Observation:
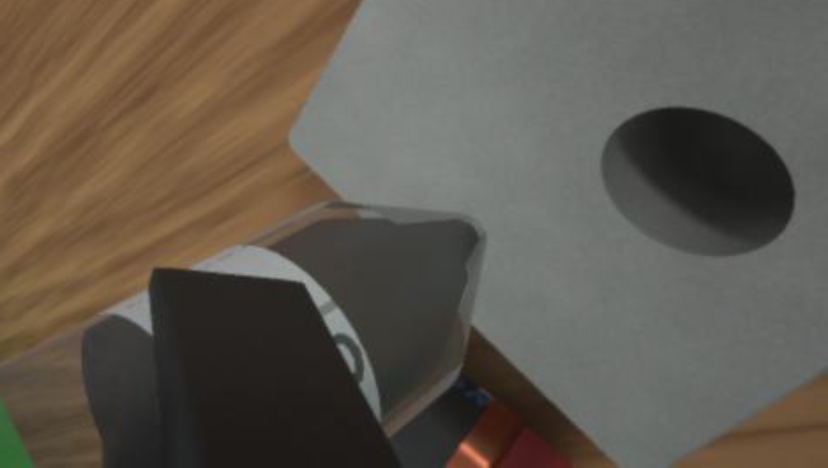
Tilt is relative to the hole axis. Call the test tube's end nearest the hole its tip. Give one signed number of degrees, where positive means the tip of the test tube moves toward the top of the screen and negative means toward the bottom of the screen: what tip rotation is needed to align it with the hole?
-2
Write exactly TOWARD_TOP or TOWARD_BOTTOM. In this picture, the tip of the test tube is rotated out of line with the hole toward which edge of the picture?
TOWARD_TOP
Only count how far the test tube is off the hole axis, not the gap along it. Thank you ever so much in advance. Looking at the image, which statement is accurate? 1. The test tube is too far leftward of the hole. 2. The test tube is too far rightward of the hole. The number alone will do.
1
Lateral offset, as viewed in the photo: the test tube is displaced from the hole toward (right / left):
Left
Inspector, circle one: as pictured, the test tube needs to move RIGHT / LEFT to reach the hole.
Right
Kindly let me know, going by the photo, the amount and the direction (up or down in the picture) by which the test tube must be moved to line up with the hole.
Down, 2.6 mm
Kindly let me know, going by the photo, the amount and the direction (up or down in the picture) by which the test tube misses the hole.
Up, 2.6 mm
